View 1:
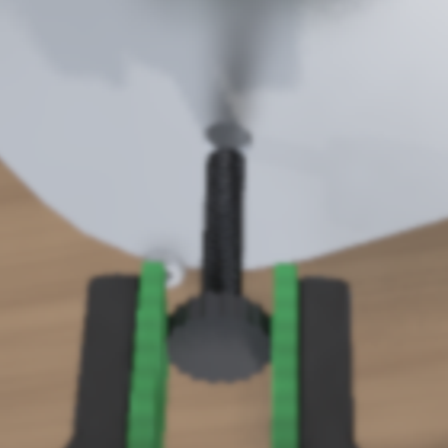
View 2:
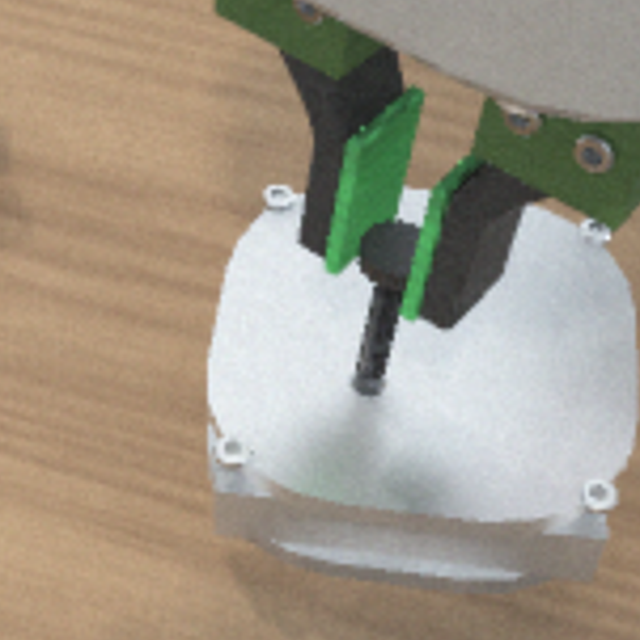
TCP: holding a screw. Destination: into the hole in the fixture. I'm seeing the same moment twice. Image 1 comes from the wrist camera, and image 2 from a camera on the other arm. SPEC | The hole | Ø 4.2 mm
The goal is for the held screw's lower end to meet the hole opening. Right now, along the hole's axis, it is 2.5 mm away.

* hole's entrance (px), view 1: (227, 139)
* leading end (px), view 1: (226, 159)
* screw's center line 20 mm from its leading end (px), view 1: (220, 321)
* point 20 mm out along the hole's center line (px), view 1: (211, 306)
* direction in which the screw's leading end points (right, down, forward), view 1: [0.01, -0.74, 0.67]
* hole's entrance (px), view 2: (368, 381)
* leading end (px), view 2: (370, 370)
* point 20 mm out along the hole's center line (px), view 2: (381, 282)
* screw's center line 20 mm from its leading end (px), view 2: (395, 266)
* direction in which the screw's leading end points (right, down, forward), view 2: [-0.08, 0.64, 0.77]
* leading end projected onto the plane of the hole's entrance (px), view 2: (368, 382)
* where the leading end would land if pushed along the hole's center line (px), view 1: (227, 139)
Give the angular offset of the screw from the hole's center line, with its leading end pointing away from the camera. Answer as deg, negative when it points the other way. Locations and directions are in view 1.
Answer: 4
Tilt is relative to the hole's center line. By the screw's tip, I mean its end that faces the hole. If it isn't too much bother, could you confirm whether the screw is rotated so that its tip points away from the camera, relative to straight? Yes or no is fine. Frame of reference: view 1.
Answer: Yes
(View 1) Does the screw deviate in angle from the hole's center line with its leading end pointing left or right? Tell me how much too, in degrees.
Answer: left, 2 deg
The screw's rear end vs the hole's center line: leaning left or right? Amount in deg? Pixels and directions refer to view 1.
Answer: right, 2 deg
